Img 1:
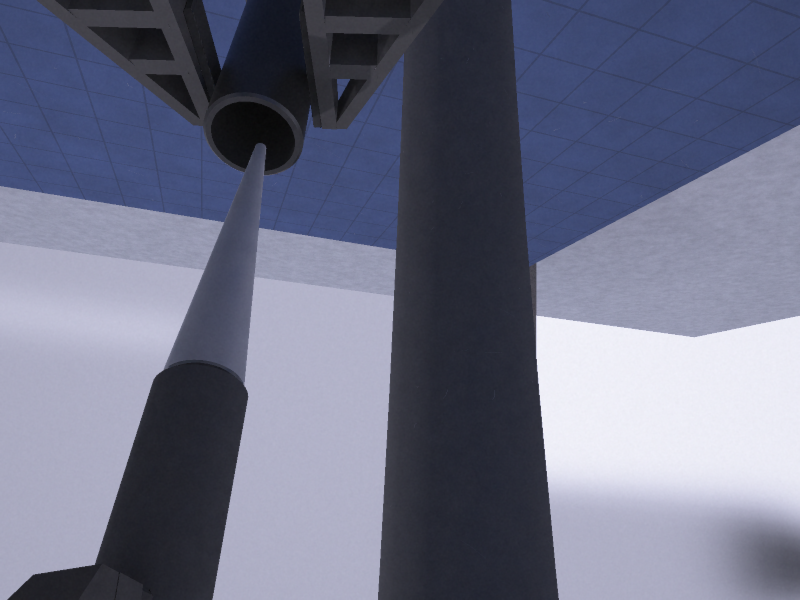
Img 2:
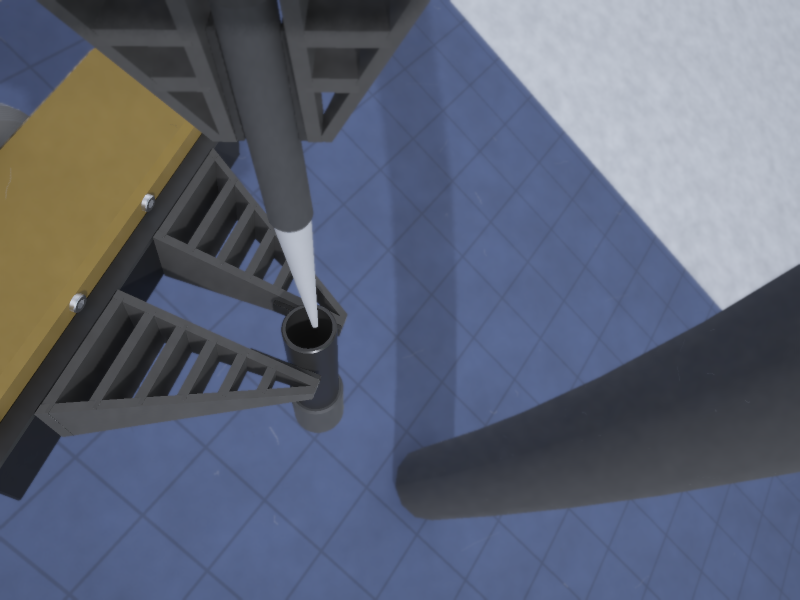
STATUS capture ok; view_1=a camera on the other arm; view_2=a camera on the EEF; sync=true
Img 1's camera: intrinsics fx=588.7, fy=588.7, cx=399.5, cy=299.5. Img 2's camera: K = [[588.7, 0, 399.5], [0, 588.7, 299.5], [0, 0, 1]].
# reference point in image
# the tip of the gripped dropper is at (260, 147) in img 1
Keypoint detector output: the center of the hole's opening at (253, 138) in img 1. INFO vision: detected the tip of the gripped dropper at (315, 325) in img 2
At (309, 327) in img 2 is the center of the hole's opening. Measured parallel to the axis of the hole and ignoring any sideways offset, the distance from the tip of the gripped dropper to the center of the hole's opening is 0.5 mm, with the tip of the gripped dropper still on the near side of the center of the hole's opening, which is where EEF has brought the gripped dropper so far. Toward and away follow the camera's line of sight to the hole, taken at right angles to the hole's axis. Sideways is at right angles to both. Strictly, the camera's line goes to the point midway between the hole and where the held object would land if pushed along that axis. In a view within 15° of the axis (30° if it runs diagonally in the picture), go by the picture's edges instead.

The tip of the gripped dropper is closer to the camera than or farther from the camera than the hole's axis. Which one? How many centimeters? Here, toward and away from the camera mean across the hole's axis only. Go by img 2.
Farther, 0.02 cm
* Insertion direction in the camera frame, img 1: [0.00, -0.78, 0.63]
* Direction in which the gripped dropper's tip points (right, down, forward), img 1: [-0.03, -0.72, 0.69]
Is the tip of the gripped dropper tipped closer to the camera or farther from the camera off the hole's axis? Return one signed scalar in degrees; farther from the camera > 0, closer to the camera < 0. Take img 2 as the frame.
-4
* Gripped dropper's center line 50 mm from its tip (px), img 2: (286, 197)
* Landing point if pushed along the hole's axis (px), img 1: (261, 145)
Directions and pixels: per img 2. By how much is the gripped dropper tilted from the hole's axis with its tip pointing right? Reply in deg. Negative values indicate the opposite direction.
3
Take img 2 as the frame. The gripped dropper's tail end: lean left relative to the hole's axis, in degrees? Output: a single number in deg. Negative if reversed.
3
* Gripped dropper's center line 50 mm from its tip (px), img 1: (189, 437)
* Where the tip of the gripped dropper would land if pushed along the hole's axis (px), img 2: (315, 325)
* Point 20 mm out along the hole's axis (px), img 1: (228, 231)
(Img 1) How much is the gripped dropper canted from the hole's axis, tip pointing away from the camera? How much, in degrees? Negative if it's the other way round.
5
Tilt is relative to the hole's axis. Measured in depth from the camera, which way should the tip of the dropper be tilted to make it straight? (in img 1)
Toward the camera
